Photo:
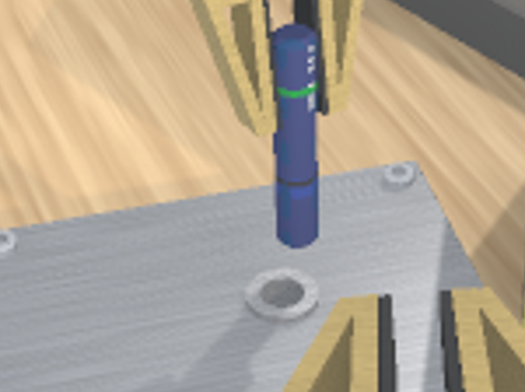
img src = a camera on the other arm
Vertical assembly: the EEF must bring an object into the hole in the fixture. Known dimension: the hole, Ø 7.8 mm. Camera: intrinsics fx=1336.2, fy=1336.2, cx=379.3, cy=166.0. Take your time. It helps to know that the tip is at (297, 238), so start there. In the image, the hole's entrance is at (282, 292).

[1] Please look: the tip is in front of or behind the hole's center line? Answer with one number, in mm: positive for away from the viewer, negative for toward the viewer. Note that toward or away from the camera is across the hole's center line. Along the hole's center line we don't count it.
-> +5.2
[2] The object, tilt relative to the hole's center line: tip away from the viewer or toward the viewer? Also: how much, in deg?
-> 0 degrees
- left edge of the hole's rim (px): (260, 293)
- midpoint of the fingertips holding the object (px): (292, 114)
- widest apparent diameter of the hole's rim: 44 px
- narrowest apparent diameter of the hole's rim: 30 px
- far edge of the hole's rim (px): (282, 277)
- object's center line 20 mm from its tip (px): (295, 148)
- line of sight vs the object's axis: 49 degrees
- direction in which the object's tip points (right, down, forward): [-0.02, 0.79, 0.61]
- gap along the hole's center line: 8.0 mm
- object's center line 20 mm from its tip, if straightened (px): (295, 148)
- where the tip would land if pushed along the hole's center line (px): (298, 272)
